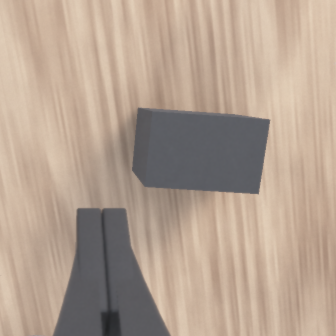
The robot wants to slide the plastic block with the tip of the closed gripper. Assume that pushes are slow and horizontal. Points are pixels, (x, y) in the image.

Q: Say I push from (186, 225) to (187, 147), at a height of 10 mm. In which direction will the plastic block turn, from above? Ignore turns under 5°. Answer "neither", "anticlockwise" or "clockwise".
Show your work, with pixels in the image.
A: In the image, it goes mostly up.
The center of mass is at (193, 147). Projected to the push's height, it's at (187, 144).
The push's line passes through the center of mass.
Pushing up, through the center of mass, slides it with almost no turn.
Answer: neither
